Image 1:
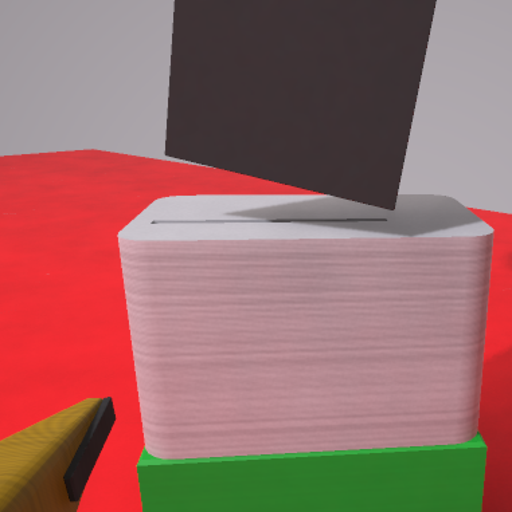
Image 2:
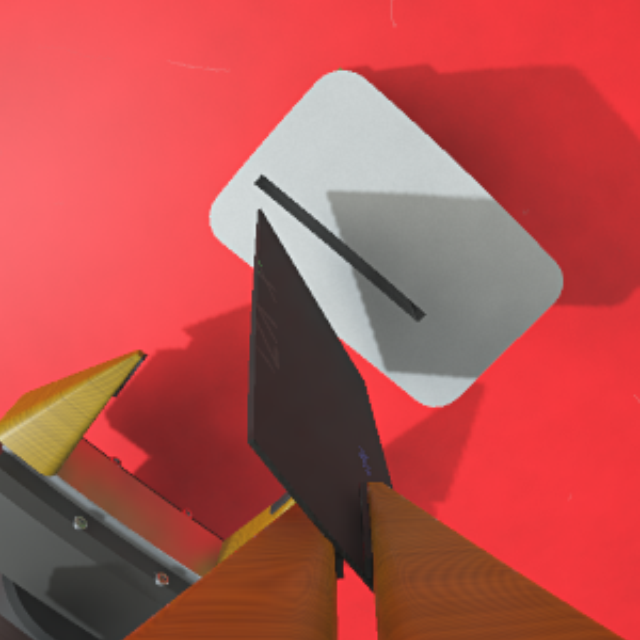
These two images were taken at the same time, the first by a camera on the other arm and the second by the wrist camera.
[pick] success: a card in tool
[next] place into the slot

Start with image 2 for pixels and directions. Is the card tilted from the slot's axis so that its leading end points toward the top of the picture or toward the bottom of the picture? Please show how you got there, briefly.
Leading end at (314, 301)
50 mm back along its center line: (334, 421)
If it were straight, that would be at (304, 387)
The difference has a component of 36.8 px toward the bottom of the picture
At about 5.19 px/mm, that's 36.8 / 5.19 = 7.1 mm
Its back end leans asin(7.1 / 50) = 8° that way, so its leading end points toward the top of the picture
So: up

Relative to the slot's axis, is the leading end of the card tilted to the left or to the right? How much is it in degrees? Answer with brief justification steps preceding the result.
Leading end at (314, 301)
50 mm back along its center line: (334, 421)
If it were straight, that would be at (304, 387)
The difference has a component of 26.9 px to the right
At about 5.76 px/mm, that's 26.9 / 5.76 = 4.7 mm
Its back end leans asin(4.7 / 50) = 5° that way, so its leading end points to the left
So: 5 degrees left

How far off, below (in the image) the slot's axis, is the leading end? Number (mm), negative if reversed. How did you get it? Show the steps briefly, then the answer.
Leading end at (314, 301), slot at (342, 249)
Gap along the axis ≈ 11.3 mm
Pushed straight in, it lands at (316, 288)
Its miss has a component of 38.0 px toward the bottom of the picture
Scale that way ≈ 3.76 px/mm
Offset = 38.0 / 3.76 = 10.1 mm
So: 10.1

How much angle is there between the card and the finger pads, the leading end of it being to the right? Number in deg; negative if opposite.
-5

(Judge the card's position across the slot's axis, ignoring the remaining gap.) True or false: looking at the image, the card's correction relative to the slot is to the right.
True

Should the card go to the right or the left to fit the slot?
It should go to the right.

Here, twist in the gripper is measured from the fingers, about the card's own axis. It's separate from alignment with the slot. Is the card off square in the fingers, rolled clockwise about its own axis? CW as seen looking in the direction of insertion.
no

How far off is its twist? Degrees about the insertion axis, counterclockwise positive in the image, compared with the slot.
-21

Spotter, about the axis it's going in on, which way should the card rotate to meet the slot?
Counterclockwise

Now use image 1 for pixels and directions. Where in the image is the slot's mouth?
(272, 220)

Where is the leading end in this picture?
(276, 182)

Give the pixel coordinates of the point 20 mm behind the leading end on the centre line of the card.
(288, 87)

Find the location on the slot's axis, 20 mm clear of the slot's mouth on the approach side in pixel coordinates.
(268, 136)

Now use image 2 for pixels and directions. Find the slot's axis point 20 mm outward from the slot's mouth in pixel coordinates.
(342, 268)

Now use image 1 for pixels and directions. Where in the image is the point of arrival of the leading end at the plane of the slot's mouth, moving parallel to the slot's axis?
(278, 232)
